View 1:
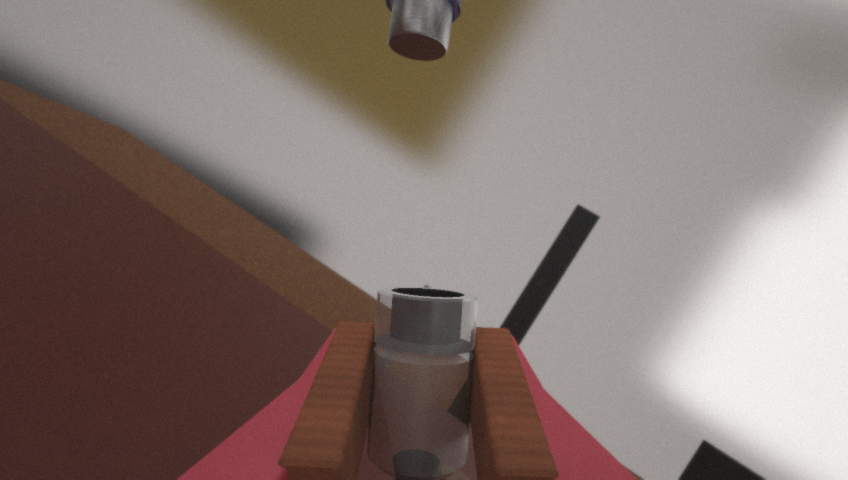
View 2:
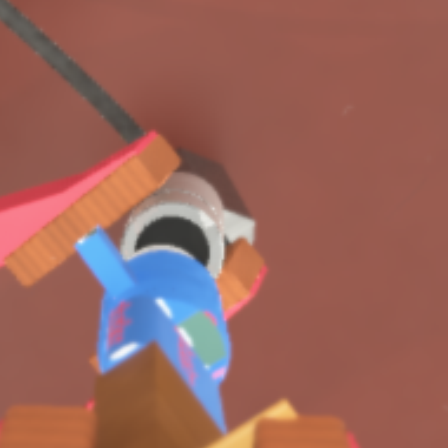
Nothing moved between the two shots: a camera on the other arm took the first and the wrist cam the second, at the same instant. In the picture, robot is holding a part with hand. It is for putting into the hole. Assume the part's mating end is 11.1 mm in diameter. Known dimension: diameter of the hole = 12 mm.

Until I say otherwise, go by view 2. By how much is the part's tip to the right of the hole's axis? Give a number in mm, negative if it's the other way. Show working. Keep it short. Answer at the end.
Leading end at (160, 286), hole at (172, 252)
Gap along the axis ≈ 43.8 mm
Pushed straight in, it lands at (175, 211)
Its miss has a component of 3.2 px right
Scale that way ≈ 6.1 px/mm
Offset = 3.2 / 6.1 = 0.5 mm
Final answer: 0.5
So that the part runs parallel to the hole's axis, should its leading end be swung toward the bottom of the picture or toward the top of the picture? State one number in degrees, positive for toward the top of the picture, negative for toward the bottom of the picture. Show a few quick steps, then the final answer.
Leading end at (160, 286)
30 mm back along its center line: (165, 383)
If it were straight, that would be at (144, 373)
The difference has a component of 10.1 px toward the bottom of the picture
At about 9.75 px/mm, that's 10.1 / 9.75 = 1.0 mm
Its rear end leans asin(1.0 / 30) = 2° that way, so its leading end points toward the top of the picture
Final answer: -2
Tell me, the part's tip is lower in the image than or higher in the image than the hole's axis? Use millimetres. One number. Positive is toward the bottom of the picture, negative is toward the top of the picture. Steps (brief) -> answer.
Leading end at (160, 286), hole at (172, 252)
Gap along the axis ≈ 43.8 mm
Pushed straight in, it lands at (175, 211)
Its miss has a component of 40.8 px toward the top of the picture
Scale that way ≈ 5.94 px/mm
Offset = 40.8 / 5.94 = 6.9 mm
Final answer: -6.9
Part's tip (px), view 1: (417, 47)
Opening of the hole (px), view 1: (427, 292)
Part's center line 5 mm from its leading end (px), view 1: (421, 21)
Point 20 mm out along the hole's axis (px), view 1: (435, 176)
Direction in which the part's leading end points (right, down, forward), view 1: [-0.14, 0.99, -0.03]
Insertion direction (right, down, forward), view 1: [-0.07, 1.00, 0.00]
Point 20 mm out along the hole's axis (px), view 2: (166, 286)
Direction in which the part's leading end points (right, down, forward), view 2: [-0.03, -0.27, 0.96]
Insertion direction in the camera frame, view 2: [0.04, -0.23, 0.97]
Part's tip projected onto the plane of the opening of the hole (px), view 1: (400, 287)
